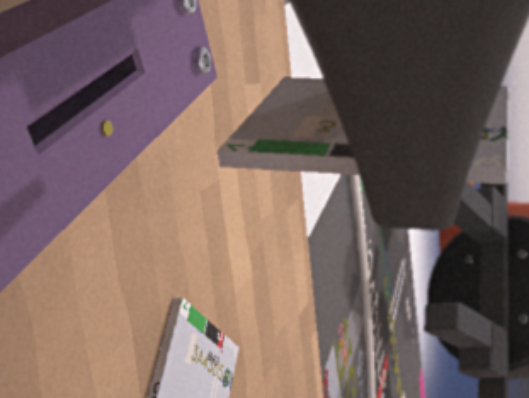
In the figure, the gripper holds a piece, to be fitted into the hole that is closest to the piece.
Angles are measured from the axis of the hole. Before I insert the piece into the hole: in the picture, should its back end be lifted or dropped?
Lifted
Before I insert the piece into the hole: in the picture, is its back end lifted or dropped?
Dropped
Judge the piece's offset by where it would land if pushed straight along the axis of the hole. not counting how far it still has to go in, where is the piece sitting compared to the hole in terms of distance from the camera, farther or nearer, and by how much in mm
farther, 1.8 mm
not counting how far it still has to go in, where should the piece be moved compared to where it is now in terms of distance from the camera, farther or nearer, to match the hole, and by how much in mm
nearer, 1.8 mm
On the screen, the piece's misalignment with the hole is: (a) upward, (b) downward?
(b) downward
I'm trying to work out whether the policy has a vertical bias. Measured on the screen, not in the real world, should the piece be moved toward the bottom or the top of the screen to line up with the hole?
Top
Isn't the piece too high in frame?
No
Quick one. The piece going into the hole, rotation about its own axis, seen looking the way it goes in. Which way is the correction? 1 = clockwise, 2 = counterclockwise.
2
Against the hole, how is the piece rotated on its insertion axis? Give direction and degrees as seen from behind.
Clockwise 2°
